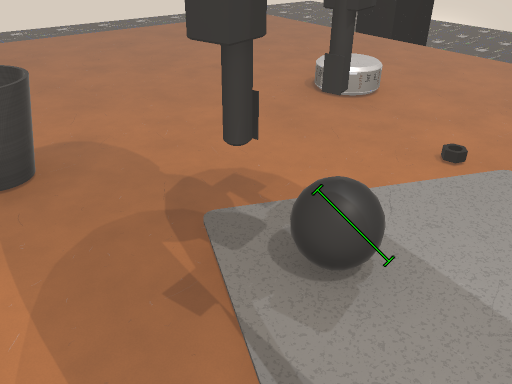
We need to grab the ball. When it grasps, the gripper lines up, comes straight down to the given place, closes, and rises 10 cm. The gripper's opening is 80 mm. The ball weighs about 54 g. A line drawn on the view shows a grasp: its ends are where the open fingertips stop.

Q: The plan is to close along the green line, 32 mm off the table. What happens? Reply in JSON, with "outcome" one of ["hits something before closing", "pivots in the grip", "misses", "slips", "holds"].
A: {"outcome": "holds"}
